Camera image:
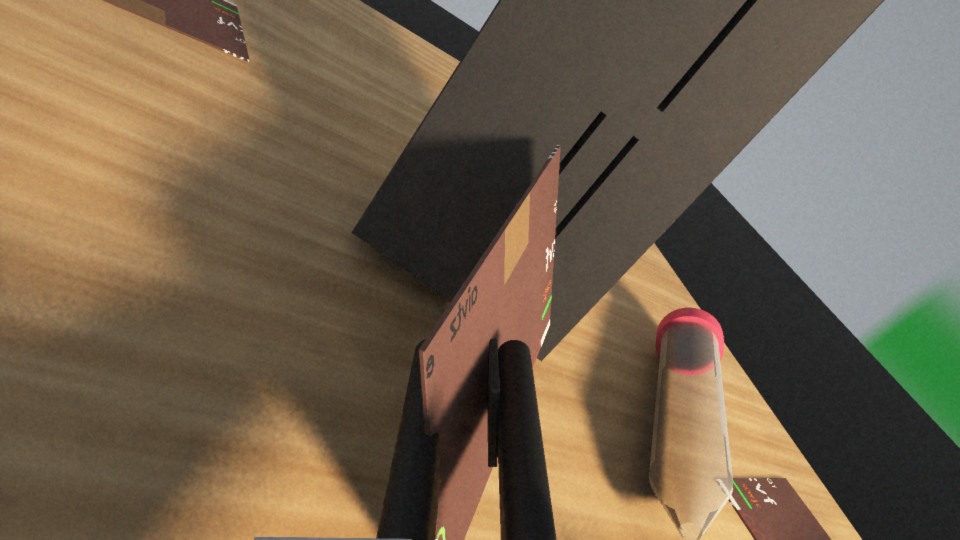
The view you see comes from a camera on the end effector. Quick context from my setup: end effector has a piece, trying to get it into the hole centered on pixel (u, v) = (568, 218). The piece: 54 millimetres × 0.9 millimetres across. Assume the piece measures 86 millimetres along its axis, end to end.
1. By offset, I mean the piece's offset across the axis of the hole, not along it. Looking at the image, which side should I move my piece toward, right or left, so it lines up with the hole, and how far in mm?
Right, 3.4 mm
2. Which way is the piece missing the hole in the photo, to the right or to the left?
It's missing it to the left.
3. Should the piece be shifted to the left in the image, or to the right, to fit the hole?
It should be shifted to the right.
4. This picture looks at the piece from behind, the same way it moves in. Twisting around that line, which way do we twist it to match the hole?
Clockwise.
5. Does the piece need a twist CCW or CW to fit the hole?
It needs a 34° twist CW.
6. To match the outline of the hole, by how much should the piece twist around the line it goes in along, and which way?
Clockwise, 34°.
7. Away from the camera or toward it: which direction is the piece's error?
Away from the camera.
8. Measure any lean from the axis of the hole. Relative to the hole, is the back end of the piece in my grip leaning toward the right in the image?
No
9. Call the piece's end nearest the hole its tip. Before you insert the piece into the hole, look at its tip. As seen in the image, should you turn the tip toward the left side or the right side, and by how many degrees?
The left side, 10 degrees
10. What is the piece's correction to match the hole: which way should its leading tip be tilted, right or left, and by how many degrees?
Left, 10 degrees
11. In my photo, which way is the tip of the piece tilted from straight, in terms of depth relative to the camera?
Toward the camera
